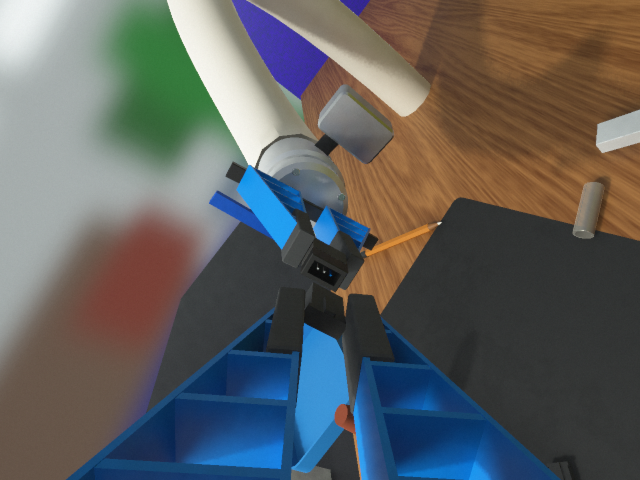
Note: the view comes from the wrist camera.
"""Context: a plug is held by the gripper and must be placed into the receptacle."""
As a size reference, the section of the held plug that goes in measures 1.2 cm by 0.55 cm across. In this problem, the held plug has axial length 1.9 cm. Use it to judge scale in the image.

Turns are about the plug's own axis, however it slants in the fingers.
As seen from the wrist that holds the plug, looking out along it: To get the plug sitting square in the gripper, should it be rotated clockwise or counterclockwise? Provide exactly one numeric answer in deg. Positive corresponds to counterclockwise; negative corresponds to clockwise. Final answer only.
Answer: 24
